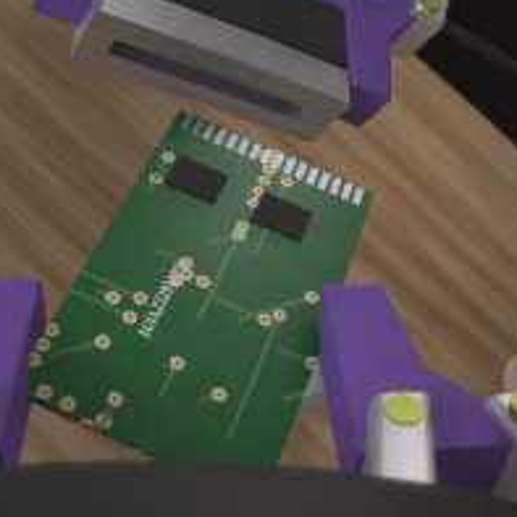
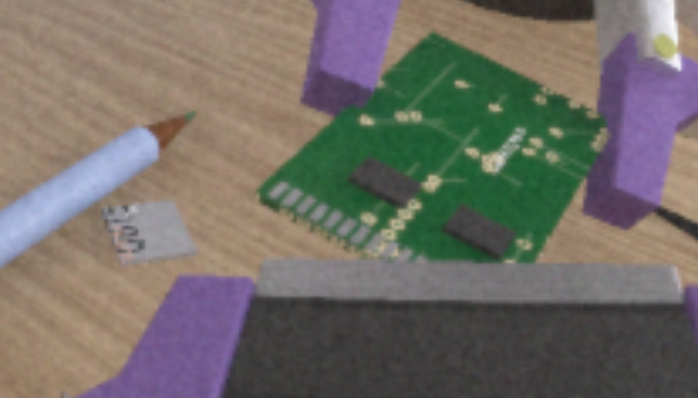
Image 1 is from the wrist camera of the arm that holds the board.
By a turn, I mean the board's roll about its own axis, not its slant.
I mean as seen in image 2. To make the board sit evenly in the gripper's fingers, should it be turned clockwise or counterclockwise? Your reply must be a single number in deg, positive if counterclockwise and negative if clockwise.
-9.3
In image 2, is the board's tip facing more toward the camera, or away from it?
Toward
